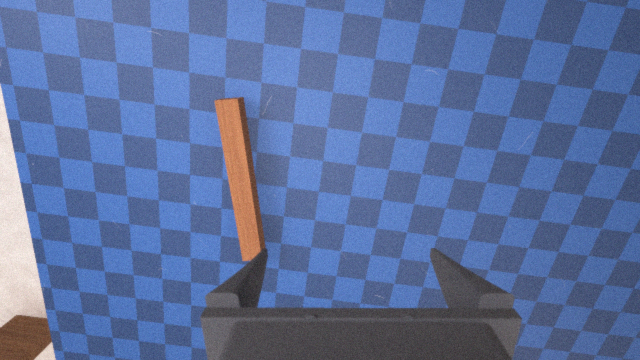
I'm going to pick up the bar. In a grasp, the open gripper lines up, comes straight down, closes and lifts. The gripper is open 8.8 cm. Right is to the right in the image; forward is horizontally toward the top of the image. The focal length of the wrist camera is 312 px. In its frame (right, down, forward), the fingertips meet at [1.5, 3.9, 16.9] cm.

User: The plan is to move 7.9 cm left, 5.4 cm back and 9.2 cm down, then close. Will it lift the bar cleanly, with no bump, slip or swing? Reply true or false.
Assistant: true
